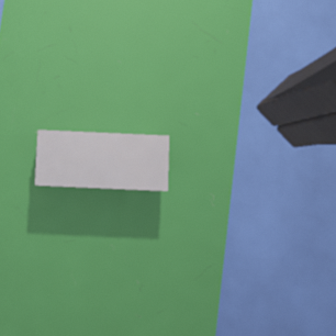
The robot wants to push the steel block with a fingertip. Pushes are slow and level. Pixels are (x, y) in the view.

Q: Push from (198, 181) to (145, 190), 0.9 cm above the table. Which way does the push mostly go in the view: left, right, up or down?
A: left

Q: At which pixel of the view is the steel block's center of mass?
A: (101, 160)

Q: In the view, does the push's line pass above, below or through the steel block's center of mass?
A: Below it

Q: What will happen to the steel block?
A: It slides, and turns clockwise by about 15° (seen from above).
